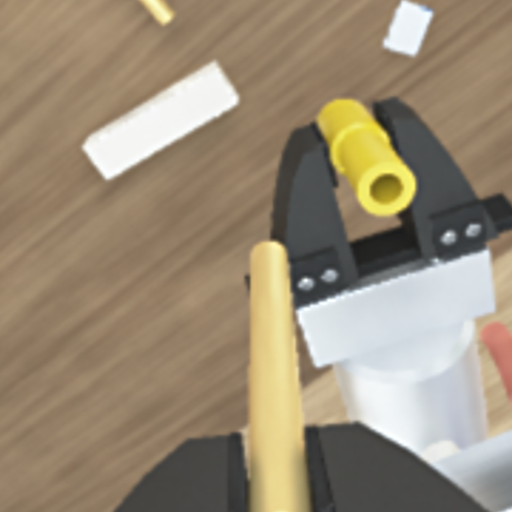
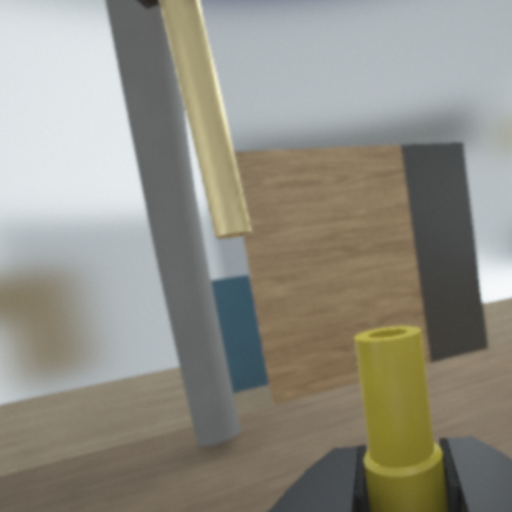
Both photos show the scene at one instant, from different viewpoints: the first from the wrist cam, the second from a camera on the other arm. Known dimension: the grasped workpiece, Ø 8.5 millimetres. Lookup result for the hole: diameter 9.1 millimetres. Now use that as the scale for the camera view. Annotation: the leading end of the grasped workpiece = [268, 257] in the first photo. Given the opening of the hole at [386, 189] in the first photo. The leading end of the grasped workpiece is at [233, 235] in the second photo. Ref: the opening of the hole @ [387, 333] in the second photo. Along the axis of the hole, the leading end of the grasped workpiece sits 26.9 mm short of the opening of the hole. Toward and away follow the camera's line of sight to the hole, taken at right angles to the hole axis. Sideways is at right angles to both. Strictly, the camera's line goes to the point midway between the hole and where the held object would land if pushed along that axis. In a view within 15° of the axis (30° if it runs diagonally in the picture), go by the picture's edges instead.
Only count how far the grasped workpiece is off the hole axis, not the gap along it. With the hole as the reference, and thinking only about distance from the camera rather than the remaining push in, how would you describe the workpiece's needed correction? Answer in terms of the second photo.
Closer to the camera
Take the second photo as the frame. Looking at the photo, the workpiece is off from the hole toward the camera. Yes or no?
No
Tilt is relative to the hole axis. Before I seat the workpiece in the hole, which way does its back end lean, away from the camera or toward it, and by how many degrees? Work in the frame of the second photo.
Away from the camera, by 1.7 degrees.
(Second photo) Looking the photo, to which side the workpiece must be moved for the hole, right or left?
Right
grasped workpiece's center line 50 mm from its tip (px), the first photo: [275, 413]
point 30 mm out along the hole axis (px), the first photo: [422, 241]
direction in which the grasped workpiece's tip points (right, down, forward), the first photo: [0.03, -0.38, 0.93]
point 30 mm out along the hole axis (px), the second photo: [371, 200]
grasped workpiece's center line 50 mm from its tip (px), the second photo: [184, 20]
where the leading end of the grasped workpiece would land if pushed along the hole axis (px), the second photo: [251, 345]
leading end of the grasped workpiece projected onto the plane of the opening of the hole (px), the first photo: [258, 208]
